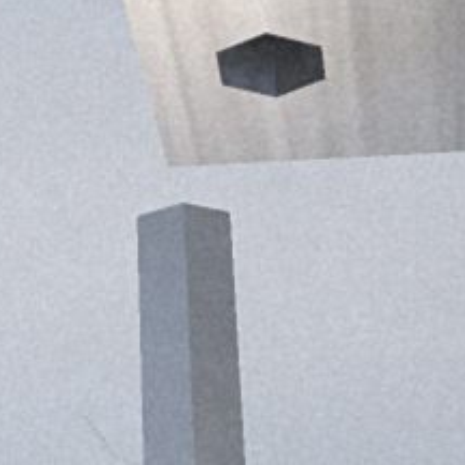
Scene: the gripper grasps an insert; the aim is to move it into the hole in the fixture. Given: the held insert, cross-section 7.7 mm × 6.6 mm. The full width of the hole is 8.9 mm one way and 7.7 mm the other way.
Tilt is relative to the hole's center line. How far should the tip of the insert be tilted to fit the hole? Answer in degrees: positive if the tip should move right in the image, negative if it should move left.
+2.9°

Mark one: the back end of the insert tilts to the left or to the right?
right

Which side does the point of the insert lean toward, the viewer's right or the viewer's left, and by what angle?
The viewer's left, 2.9°

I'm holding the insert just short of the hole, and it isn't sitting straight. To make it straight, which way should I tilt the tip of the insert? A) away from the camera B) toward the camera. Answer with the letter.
A

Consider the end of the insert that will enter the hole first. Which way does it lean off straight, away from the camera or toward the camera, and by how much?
Toward the camera, 3.1°

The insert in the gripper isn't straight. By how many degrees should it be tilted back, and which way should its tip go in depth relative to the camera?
3.1°, tip away from the camera

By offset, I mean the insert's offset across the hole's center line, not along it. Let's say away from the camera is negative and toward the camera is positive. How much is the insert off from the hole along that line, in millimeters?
-5.3 mm

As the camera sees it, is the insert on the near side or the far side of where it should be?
the far side

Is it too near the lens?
No

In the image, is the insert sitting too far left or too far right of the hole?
Left

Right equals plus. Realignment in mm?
6.4 mm

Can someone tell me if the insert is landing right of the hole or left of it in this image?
It's landing left of it.

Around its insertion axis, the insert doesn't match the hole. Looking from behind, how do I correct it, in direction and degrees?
Counter-clockwise by 6.5°

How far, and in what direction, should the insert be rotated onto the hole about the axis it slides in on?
6.5 degrees counterclockwise
